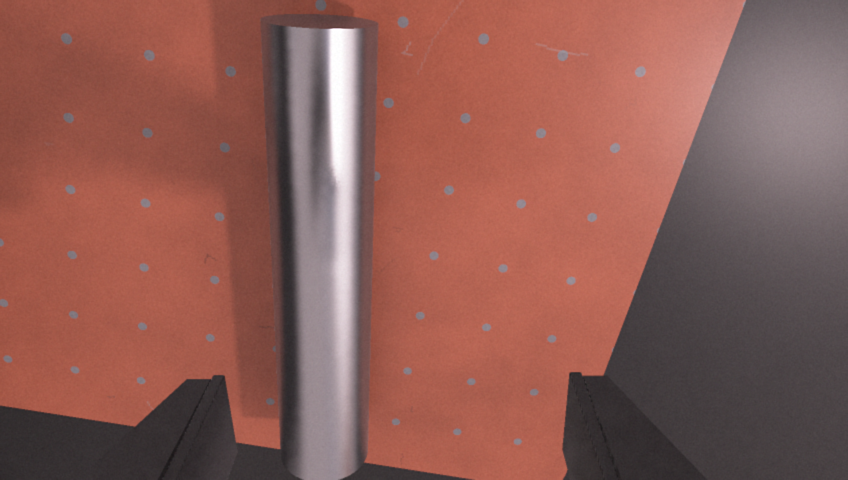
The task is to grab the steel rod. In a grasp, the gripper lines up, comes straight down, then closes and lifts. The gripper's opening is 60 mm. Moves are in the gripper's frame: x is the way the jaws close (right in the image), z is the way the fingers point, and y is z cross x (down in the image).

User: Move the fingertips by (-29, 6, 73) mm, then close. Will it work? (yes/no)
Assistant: yes

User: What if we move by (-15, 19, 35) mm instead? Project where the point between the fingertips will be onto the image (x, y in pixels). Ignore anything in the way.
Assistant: (346, 381)

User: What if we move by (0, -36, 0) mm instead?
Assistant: (391, 231)

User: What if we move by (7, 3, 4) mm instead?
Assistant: (436, 408)

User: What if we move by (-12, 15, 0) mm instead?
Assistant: (336, 477)
